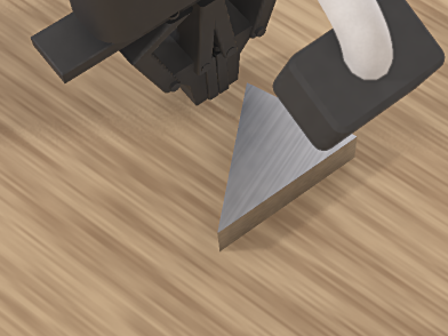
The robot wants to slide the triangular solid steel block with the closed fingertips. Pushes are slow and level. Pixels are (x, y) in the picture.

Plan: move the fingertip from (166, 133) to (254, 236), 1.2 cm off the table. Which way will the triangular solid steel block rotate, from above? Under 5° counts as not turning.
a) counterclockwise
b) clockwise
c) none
a
